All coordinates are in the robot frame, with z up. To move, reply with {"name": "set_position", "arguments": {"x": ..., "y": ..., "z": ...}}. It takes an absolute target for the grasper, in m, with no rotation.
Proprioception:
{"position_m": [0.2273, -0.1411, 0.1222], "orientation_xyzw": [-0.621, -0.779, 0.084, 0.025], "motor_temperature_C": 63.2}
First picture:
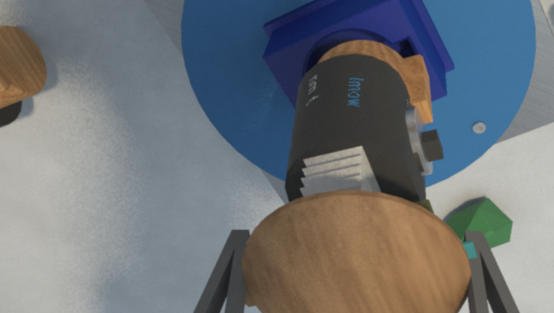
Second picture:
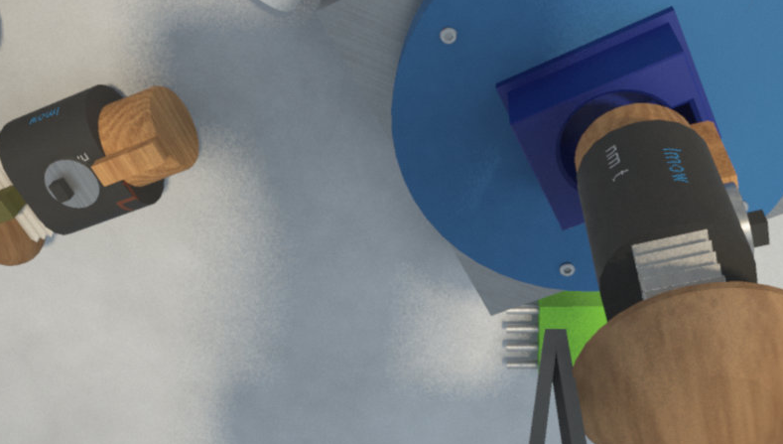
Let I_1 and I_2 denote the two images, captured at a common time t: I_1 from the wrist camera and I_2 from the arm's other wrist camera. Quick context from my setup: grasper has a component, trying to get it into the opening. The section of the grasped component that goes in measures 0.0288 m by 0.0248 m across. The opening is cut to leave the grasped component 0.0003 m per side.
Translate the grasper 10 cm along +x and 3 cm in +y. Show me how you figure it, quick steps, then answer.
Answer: Now at [0.2273, -0.1411, 0.1222]
Move by [0.1000, 0.0300, 0.0000]
x: 0.2273 + 0.1000 = 0.3273
y: -0.1411 + 0.0300 = -0.1111
z: 0.1222 + 0.0000 = 0.1222
Answer: {"name": "set_position", "arguments": {"x": 0.3273, "y": -0.1111, "z": 0.1222}}
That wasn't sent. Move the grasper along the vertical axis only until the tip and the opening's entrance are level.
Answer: {"name": "set_position", "arguments": {"x": 0.2273, "y": -0.1411, "z": 0.1179}}
